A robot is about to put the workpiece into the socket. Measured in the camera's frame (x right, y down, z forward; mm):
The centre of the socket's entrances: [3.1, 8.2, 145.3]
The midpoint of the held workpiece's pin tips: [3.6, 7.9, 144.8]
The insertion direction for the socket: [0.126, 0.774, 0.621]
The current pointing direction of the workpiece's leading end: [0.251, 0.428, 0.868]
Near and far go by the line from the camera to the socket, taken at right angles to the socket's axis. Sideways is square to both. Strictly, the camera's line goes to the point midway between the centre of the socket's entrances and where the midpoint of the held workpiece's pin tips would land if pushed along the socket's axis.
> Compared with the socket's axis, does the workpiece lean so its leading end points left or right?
Right
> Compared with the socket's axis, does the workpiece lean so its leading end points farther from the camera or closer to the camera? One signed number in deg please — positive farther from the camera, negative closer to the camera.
24
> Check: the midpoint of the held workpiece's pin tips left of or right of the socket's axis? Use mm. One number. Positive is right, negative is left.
1
